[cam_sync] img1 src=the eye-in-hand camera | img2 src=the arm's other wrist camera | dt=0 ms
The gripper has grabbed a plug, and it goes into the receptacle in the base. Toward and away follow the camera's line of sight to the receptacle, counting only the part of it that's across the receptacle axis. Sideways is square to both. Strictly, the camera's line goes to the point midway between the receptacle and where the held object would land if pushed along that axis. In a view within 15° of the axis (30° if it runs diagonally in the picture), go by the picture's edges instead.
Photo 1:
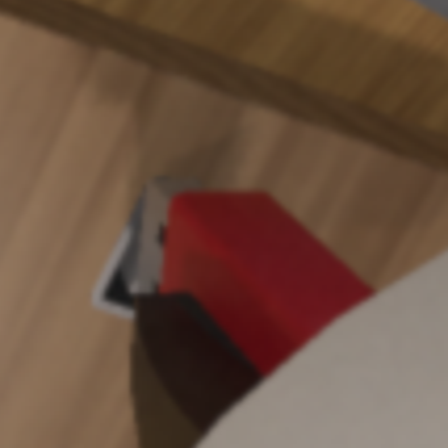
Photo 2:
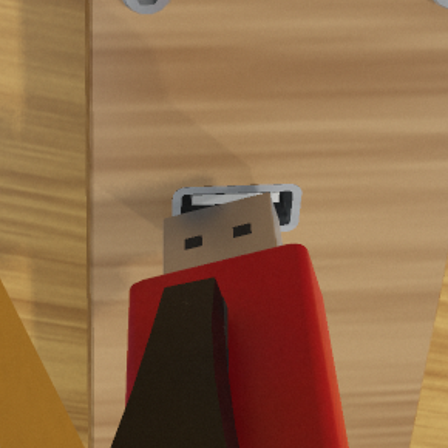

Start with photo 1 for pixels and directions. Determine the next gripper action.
Swing the plug's rear end 5° left, pivoting on its tip. Roll it 19° clockwise, as seen from its rear end. Move the plug 1.4 mm left and 1.3 mm away from the camera. Then slide it straight in.
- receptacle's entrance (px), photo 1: [151, 250]
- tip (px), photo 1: [164, 240]
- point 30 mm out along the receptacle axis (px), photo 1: [242, 426]
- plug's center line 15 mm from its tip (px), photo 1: [220, 307]
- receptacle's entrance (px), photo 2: [236, 209]
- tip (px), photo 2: [221, 220]
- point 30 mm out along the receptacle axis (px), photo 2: [283, 420]
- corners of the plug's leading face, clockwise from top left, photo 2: [162, 217], [269, 190], [280, 222], [174, 248]
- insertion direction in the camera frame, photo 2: [-0.10, -0.54, 0.84]
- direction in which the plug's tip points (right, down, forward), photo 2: [-0.01, -0.51, 0.86]
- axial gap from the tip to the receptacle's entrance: 1.6 mm
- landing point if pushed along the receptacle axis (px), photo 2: [219, 210]
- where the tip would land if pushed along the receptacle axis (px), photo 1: [160, 232]
